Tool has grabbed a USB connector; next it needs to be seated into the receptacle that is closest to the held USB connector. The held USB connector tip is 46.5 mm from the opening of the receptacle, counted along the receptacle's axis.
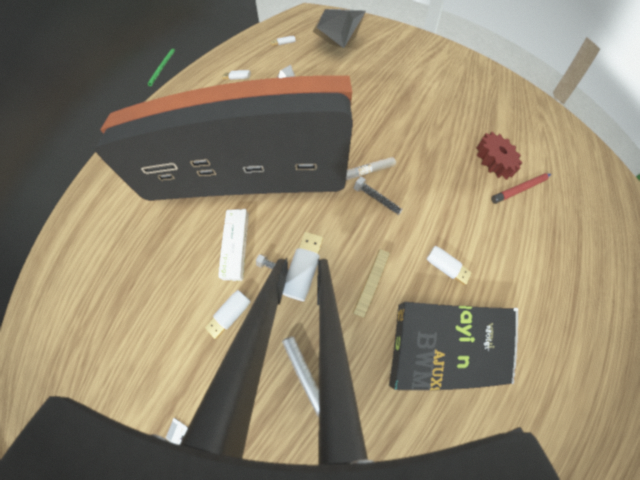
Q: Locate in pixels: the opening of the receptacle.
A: [306, 166]
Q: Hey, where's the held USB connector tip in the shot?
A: [314, 235]
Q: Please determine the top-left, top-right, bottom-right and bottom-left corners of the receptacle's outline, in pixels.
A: [296, 164], [315, 164], [315, 169], [297, 169]
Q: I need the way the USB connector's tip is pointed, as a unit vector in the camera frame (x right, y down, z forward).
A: [0.29, -0.88, 0.38]
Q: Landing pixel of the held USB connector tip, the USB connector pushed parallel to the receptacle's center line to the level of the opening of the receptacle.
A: [314, 174]
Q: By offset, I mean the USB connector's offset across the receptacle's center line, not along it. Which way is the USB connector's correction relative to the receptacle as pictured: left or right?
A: Left
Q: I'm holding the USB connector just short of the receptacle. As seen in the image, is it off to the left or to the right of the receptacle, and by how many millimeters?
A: To the right, 5.6 mm
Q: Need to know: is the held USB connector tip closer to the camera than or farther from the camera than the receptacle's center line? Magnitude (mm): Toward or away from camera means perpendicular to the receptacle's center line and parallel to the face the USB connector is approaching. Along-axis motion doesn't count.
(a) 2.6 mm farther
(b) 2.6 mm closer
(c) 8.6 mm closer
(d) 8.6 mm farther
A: d
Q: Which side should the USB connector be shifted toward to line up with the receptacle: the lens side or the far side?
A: the lens side
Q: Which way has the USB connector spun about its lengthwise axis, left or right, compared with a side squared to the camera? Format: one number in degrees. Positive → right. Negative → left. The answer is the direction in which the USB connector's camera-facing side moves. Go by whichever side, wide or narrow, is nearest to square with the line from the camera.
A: -8.3
